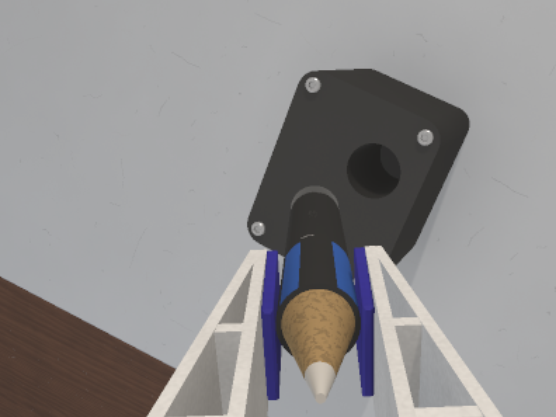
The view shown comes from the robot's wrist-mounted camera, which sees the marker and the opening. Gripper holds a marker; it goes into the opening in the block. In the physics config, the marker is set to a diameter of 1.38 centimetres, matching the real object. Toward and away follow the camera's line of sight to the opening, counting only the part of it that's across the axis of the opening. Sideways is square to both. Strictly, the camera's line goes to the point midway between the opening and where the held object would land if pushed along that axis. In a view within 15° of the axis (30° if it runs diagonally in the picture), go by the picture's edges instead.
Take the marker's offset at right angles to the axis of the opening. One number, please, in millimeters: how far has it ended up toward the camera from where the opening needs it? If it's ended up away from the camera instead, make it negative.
-6 mm

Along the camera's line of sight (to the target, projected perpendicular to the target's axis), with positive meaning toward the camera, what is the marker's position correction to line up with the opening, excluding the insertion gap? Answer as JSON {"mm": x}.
{"mm": 6}

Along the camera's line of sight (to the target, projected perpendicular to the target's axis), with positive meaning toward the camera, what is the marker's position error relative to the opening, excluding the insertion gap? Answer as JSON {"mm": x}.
{"mm": -6}

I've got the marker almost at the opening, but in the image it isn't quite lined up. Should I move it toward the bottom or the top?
top

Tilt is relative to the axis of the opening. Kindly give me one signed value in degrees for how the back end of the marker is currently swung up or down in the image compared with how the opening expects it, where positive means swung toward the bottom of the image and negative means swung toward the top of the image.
+10°

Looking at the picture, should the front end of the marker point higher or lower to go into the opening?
lower

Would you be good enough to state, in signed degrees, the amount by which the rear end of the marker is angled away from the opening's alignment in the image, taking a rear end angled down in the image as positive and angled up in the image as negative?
+10°

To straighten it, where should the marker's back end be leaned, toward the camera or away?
It should be leaned away from the camera.

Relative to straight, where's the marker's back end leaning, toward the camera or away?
It's leaning toward the camera.
